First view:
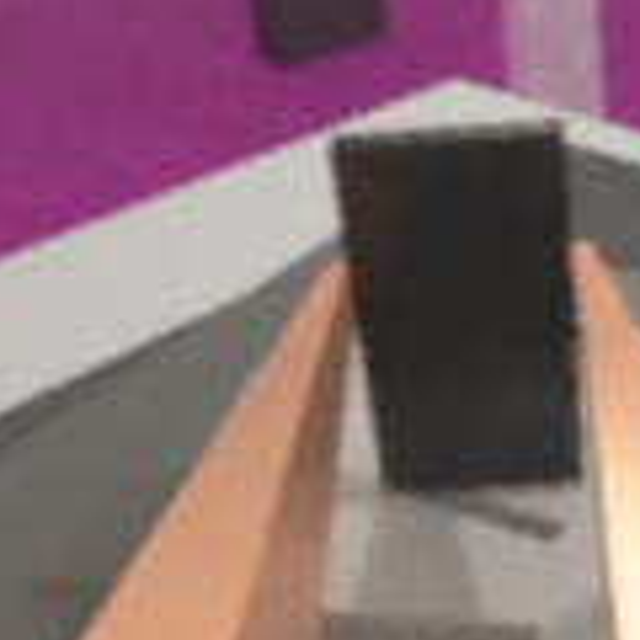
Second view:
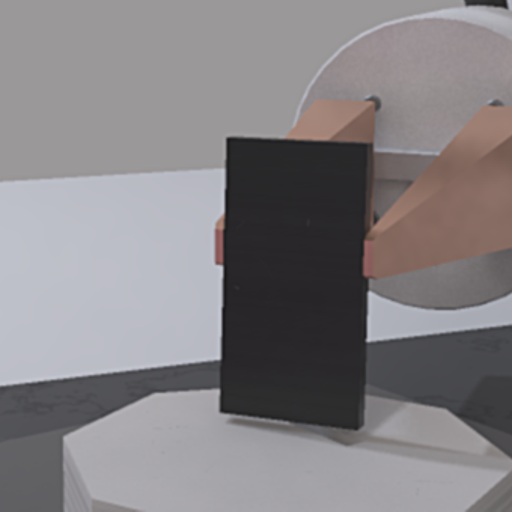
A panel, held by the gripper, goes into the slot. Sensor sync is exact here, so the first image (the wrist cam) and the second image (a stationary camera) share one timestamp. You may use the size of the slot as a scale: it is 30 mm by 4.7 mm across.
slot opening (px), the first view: x=470, y=505
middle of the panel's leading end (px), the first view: x=484, y=480
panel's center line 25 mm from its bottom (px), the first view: x=469, y=343
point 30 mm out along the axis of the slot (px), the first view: x=450, y=329
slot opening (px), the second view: x=305, y=423
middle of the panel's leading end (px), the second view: x=290, y=419
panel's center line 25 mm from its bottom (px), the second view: x=294, y=298
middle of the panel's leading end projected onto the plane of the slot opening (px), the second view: x=290, y=427
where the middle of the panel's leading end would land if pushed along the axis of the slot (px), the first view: x=485, y=489

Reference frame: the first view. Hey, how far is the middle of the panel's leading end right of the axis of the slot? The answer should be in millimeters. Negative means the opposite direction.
2.3

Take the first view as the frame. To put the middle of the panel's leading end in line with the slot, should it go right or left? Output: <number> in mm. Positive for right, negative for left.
-2.3

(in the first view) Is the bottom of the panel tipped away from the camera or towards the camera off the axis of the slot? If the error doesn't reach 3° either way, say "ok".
away

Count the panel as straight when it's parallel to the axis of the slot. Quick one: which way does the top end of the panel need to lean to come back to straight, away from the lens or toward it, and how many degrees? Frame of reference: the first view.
Away from the lens, 5°

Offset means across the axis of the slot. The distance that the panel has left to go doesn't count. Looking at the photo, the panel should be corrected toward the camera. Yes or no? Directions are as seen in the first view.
Yes

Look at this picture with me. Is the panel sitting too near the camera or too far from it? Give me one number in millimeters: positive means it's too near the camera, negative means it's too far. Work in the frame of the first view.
-3.5 mm

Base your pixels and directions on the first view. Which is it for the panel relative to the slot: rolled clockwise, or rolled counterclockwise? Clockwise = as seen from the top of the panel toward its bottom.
counterclockwise

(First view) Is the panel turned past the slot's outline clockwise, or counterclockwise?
counterclockwise
